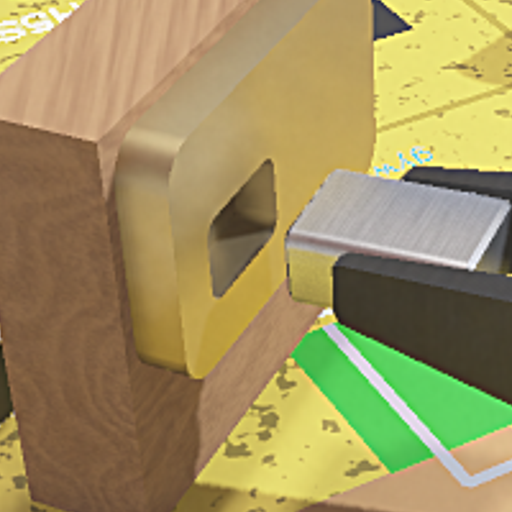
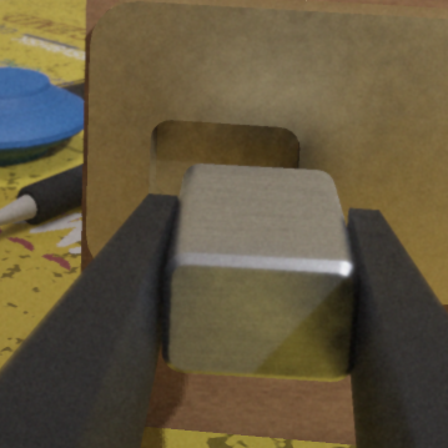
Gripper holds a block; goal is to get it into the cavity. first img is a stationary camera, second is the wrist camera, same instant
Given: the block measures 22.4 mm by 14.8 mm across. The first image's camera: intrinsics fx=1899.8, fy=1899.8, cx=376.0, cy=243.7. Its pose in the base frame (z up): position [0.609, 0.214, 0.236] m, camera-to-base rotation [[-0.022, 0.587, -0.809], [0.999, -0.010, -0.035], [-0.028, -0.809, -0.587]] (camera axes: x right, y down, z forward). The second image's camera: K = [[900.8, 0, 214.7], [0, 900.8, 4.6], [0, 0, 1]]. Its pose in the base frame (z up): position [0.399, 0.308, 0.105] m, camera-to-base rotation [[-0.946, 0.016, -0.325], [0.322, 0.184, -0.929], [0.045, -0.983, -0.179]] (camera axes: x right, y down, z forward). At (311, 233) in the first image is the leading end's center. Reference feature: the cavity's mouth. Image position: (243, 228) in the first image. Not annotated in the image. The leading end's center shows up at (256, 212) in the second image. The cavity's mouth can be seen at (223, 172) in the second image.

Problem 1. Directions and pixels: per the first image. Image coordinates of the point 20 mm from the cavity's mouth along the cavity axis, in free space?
(352, 255)
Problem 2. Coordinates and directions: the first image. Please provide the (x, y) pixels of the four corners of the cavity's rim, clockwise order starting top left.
(272, 151), (278, 229), (213, 307), (205, 227)
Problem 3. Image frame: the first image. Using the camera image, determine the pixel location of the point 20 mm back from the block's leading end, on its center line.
(422, 255)
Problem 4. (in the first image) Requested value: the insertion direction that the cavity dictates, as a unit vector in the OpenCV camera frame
[-0.91, -0.22, 0.35]
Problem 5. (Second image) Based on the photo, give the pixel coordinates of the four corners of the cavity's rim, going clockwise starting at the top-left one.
(151, 118), (301, 128), (295, 225), (147, 214)
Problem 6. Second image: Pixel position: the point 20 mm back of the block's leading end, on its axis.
(258, 273)
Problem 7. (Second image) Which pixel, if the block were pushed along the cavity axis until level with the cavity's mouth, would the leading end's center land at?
(258, 187)
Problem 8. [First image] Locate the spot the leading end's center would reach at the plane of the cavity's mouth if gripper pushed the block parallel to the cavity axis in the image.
(260, 220)
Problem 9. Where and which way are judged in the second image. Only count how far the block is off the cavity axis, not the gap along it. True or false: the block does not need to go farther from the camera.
True
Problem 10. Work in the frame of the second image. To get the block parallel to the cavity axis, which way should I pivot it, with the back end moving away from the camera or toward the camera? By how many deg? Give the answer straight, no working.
1° away
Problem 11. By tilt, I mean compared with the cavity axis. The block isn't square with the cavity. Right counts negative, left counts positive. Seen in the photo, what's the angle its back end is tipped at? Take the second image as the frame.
-2°
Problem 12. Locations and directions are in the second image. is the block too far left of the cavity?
no
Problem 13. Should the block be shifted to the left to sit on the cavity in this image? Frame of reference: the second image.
Yes
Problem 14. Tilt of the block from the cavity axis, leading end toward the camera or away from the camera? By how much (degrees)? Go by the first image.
1° toward
